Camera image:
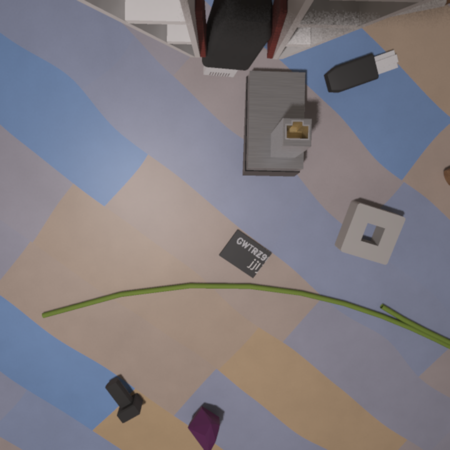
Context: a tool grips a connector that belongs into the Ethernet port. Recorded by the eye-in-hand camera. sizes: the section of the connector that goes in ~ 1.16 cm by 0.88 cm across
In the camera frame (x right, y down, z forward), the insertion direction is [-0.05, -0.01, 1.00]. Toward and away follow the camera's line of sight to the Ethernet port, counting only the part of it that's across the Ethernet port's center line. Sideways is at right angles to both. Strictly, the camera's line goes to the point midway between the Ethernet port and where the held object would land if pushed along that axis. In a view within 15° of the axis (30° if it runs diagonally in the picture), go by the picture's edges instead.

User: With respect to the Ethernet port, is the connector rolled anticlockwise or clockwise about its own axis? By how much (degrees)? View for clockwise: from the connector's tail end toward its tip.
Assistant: 0 degrees
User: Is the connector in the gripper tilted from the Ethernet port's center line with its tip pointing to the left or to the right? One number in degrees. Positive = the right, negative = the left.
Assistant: -7
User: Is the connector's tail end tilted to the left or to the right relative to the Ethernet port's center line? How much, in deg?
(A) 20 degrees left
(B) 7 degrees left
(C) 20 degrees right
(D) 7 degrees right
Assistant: D
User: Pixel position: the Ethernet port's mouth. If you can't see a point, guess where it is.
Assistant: (297, 132)
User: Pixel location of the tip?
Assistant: (218, 67)
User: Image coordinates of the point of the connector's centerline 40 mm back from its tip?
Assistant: (242, 18)
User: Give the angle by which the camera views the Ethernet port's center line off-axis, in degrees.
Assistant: 17 degrees
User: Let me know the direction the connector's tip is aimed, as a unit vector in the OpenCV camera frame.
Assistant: [-0.19, -0.02, 0.98]
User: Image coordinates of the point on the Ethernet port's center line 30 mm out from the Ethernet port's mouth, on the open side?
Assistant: (311, 118)
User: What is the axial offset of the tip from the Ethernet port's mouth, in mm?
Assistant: 66.3 mm
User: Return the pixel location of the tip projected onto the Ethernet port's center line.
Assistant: (335, 95)
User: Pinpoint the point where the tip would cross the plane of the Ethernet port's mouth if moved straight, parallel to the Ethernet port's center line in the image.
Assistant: (214, 112)
